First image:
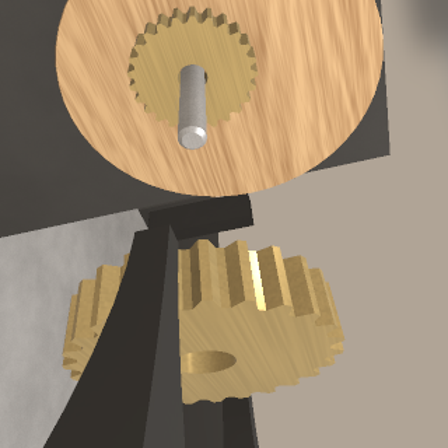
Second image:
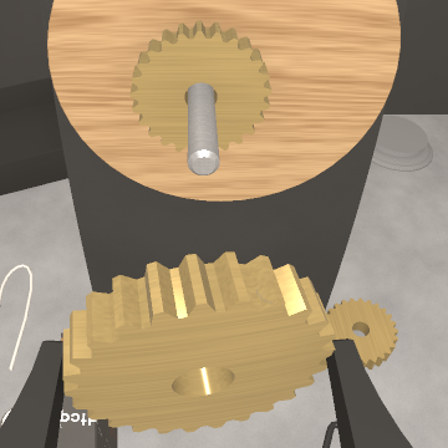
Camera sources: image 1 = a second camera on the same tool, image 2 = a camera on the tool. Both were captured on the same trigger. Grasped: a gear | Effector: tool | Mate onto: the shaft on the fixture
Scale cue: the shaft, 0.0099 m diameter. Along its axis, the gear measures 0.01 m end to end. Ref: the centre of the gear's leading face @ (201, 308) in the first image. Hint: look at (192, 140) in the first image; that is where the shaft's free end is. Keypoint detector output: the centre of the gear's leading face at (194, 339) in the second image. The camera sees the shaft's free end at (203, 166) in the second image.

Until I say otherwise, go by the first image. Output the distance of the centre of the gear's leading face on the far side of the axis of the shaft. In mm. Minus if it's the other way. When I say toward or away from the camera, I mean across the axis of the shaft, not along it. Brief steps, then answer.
The first image: leading end at (201, 308), shaft at (192, 140)
The second image: leading end at (194, 339), shaft at (203, 166)
Let g be the gap along the axis, d the offset away from the first image's camera, and s the offset to the right in the first image
s ≈ 2.2 mm
In the first image it looks 35.0 mm out along the axis: 0.61 g + 0.79 d - 0.01 s = 35.0
In the second image it looks -3.1 mm across the axis (right is positive): 0.95 d + 0.33 s = -3.1
Solving: g = 62.6 mm, d = -4.0 mm
Answer: -4.0
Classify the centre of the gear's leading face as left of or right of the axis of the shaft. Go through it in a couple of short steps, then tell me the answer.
Leading end at (201, 308), shaft at (192, 140)
Gap along the axis ≈ 62.3 mm
Pushed straight on, it lands at (198, 130)
Its miss has a component of 6.7 px right
Scale that way ≈ 3.05 px/mm
Offset = 6.7 / 3.05 = 2.2 mm
Answer: Right
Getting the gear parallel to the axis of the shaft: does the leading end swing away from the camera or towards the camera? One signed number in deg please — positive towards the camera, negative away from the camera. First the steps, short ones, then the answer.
If it were straight, the gear would be seen about 58° from end-on
It's seen about 67° from end-on
Its rear end leans 67 - 58 = 9° away from the camera, so its leading end points towards the camera
Answer: -9
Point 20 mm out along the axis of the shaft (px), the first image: (191, 182)
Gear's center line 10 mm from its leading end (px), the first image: (204, 360)
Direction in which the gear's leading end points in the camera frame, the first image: [-0.05, -0.68, 0.74]
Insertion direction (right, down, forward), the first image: [0.00, -0.56, 0.83]
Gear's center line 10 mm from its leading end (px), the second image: (203, 380)
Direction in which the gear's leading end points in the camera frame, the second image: [-0.16, -0.55, 0.82]
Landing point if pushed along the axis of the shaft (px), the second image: (192, 157)
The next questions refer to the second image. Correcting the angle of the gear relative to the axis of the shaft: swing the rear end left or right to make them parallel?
Left
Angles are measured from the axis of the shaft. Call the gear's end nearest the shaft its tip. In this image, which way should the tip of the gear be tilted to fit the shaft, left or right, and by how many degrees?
Right, 9 degrees
